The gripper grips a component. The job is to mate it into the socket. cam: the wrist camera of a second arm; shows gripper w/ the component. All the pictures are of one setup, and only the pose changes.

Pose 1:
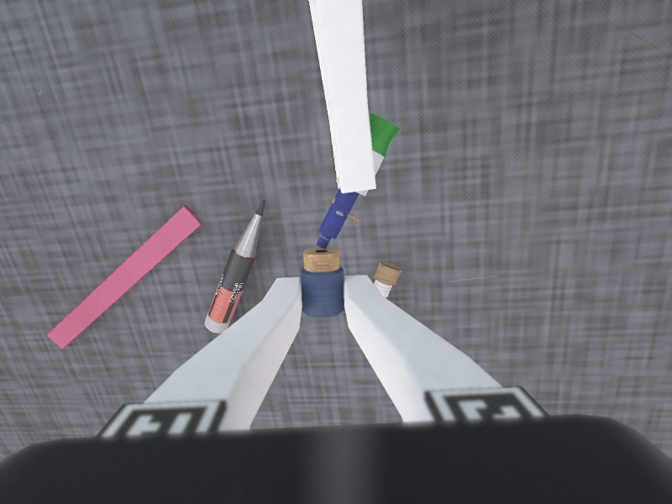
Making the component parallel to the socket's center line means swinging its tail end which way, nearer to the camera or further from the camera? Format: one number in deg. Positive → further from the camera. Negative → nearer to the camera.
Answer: +2
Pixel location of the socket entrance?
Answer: x=321, y=251
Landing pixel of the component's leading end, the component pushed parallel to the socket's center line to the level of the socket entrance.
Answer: x=321, y=249

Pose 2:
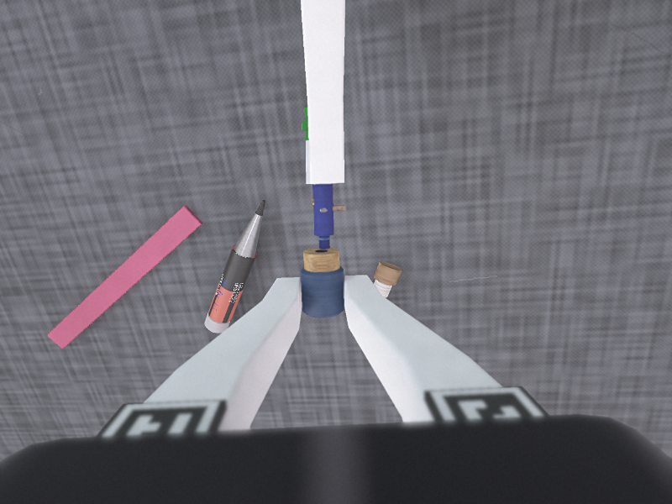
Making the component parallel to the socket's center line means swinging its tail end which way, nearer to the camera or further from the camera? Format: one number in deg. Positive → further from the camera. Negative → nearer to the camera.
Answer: 0
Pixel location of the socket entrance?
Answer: x=321, y=251
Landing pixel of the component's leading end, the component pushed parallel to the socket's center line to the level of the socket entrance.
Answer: x=324, y=248

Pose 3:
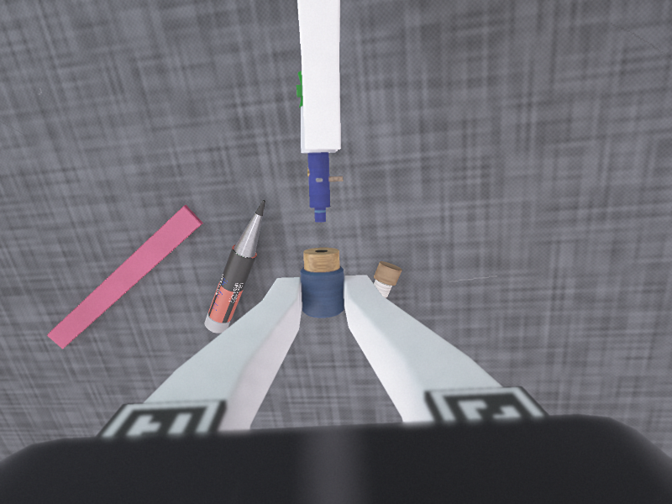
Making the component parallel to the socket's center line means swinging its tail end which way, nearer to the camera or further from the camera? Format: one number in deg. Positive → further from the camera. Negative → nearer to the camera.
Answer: 0
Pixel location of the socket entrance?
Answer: x=321, y=251
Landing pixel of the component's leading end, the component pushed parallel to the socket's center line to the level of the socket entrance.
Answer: x=321, y=251

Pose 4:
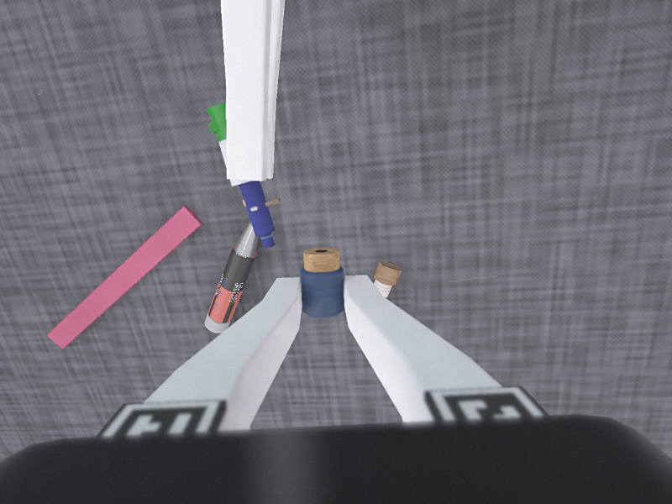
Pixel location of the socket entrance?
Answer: x=321, y=251
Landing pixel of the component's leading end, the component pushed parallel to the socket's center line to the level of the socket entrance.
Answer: x=270, y=252

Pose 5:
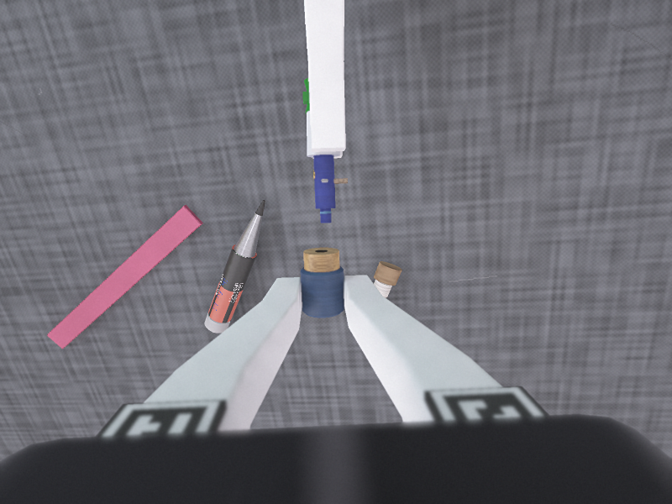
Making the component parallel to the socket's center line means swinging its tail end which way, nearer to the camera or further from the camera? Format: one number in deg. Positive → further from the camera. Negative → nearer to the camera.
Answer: -5
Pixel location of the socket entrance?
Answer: x=321, y=251
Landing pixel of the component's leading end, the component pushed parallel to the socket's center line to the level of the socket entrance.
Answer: x=326, y=249

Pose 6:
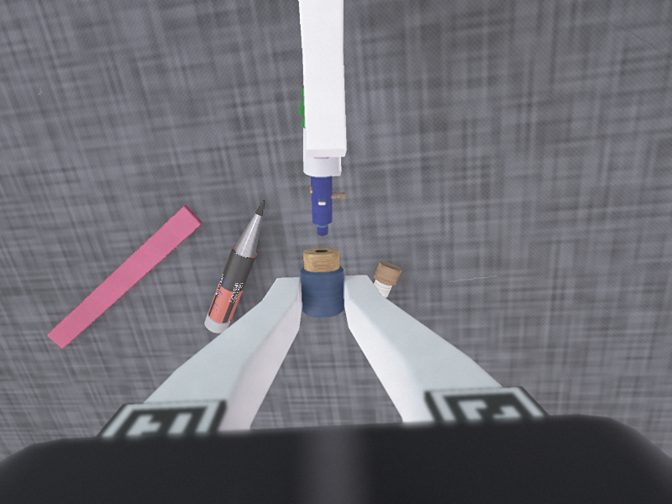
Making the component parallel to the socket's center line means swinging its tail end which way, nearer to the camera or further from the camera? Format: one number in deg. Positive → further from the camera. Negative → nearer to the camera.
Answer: +19
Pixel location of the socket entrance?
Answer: x=321, y=251
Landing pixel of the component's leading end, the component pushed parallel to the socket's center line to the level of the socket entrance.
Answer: x=322, y=249

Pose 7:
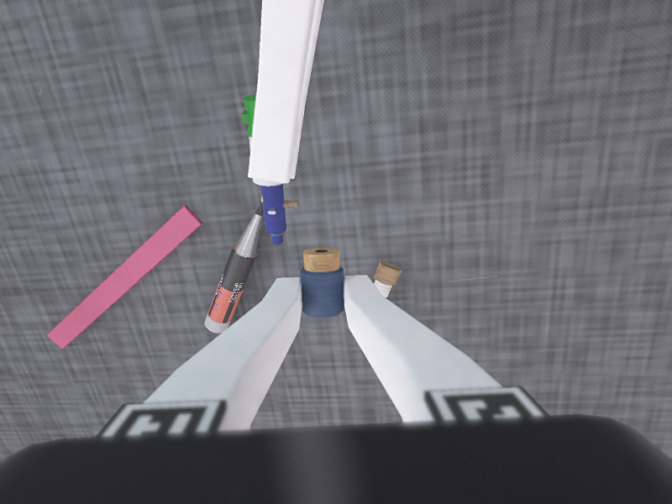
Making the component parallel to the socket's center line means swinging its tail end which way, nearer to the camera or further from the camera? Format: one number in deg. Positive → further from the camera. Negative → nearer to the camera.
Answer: +19
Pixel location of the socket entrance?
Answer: x=321, y=251
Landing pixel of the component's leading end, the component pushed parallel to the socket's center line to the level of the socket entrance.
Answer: x=278, y=252
